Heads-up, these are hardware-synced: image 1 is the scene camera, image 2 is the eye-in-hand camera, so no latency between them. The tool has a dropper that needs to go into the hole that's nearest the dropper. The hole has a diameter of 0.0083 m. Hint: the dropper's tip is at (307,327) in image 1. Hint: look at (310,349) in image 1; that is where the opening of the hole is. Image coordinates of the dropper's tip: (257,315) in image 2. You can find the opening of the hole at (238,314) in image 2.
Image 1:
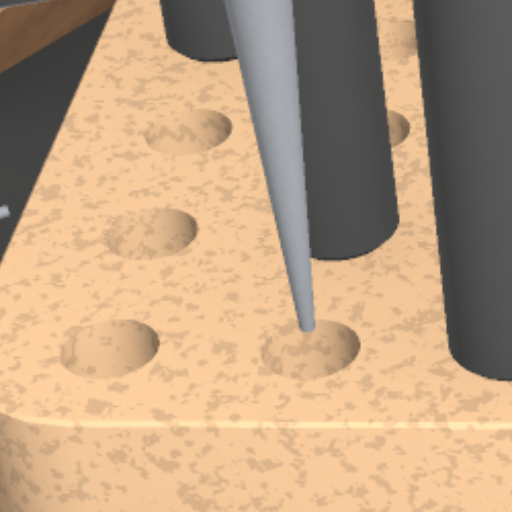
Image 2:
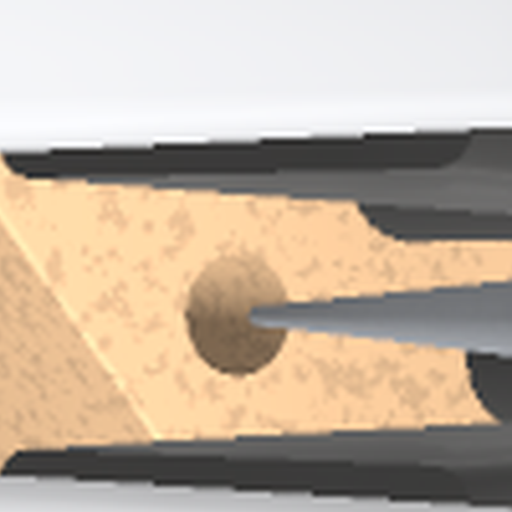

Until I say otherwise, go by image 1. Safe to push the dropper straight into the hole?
Yes. It's lined up and straight, so slide it straight in.
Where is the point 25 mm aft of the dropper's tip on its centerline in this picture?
(268,65)
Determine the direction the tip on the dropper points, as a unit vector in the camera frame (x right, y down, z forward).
[0.04, 0.78, 0.63]
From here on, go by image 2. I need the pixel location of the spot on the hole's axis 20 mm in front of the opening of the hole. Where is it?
(418,315)
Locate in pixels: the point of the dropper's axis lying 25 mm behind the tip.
(491,317)
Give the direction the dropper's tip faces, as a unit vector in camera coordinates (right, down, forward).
[-0.72, -0.02, 0.70]
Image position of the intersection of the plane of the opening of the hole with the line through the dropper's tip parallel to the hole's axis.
(237,315)
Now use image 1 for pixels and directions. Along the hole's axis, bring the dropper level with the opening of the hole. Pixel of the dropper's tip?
(310,349)
